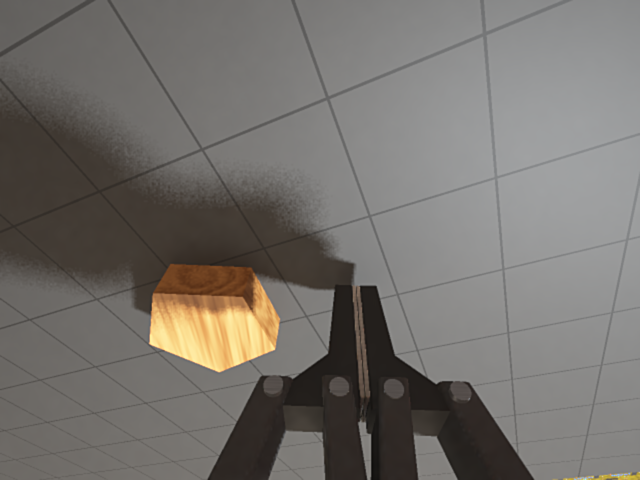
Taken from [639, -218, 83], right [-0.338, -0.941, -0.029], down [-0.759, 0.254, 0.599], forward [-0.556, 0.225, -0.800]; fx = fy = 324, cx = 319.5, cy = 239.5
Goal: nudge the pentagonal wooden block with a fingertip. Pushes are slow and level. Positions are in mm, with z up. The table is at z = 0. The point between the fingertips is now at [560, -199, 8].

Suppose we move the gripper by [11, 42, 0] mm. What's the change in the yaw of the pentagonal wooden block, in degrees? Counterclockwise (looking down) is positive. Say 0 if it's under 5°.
15

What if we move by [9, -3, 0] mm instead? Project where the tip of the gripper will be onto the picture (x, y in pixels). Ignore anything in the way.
[355, 279]
